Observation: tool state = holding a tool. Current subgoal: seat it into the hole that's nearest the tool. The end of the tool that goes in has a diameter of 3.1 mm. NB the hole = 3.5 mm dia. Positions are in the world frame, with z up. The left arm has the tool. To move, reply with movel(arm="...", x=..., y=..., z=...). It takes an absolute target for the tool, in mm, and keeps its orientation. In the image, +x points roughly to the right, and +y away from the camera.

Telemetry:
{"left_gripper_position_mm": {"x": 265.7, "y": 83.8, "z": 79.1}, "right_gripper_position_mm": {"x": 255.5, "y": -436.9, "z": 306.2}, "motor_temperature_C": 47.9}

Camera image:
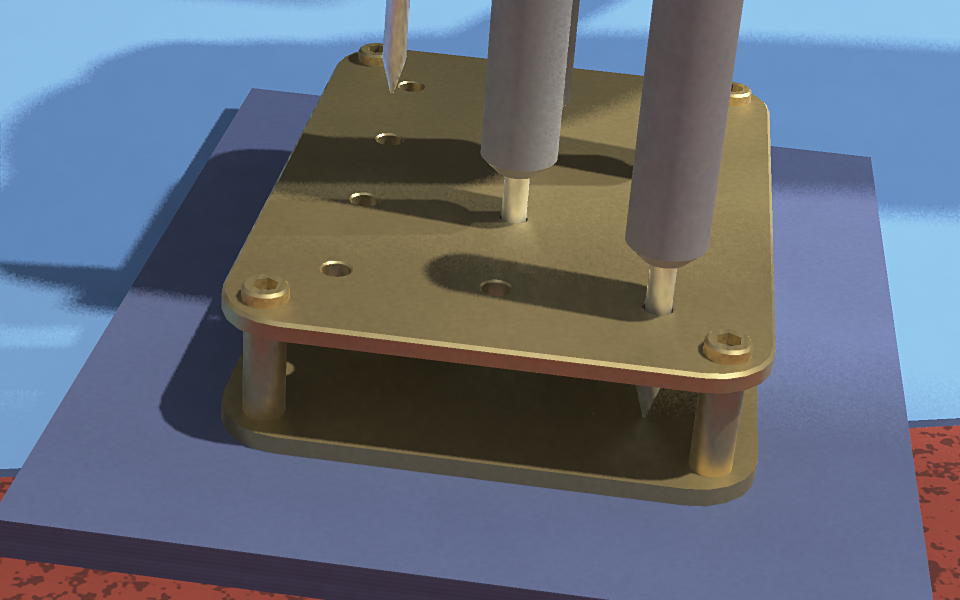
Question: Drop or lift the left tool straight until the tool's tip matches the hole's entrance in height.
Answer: movel(arm="left", x=265.7, y=83.8, z=72.4)
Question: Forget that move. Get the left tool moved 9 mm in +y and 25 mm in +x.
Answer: movel(arm="left", x=290.7, y=92.8, z=79.1)
